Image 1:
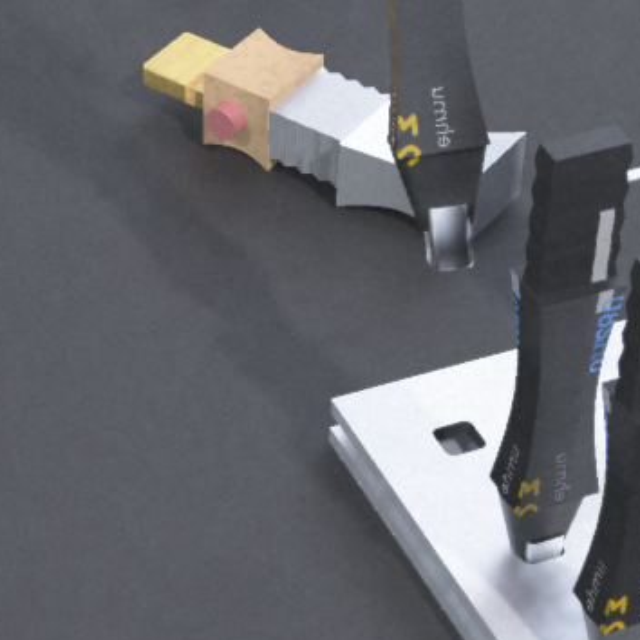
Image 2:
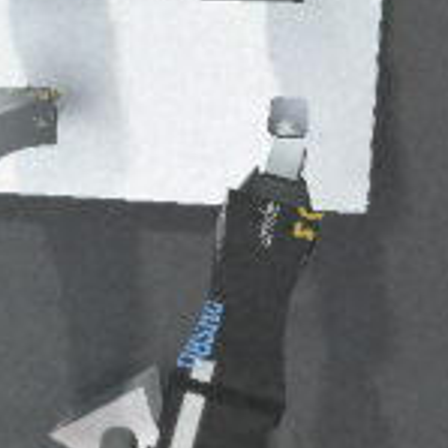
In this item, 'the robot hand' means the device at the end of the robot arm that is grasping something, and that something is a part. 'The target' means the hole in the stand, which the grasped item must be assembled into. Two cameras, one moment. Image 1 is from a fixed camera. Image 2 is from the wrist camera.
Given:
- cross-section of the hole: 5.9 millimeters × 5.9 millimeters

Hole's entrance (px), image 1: (459, 438)
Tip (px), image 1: (450, 263)
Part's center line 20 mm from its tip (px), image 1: (434, 105)
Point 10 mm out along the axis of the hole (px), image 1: (464, 379)
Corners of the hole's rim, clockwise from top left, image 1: (429, 430), (469, 419), (489, 446), (449, 457)
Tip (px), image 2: (283, 159)
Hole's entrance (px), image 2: (288, 117)
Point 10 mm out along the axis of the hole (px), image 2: (280, 127)
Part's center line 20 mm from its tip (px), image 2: (260, 251)
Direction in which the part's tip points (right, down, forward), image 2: [0.18, -0.67, 0.72]
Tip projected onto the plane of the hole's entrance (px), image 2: (306, 127)
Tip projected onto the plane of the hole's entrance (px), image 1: (436, 437)

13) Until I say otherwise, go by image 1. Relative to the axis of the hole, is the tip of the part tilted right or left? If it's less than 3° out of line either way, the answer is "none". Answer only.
Right

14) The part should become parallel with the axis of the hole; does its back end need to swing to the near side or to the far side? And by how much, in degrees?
19° to the near side

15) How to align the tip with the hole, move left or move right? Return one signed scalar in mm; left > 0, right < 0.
-3.0

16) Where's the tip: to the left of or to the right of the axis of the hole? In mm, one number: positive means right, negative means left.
-3.0

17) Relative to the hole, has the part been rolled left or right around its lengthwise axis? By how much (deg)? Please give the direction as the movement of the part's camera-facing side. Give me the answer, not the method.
15° left

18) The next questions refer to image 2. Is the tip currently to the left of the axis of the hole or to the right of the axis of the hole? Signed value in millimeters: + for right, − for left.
2.7

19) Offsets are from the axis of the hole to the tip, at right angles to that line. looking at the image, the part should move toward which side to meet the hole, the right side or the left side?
the left side
